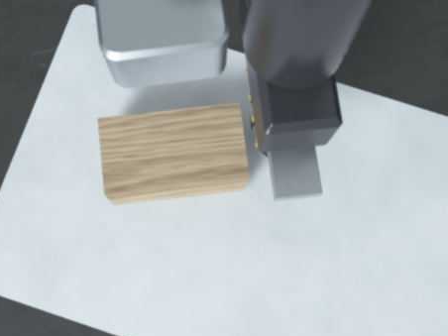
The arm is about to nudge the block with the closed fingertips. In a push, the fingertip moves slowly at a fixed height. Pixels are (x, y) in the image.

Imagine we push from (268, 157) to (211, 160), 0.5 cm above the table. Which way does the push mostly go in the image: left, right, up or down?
left

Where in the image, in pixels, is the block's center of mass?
(174, 155)

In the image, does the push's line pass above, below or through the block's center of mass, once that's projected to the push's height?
Through it

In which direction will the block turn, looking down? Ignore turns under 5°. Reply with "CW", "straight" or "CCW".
straight
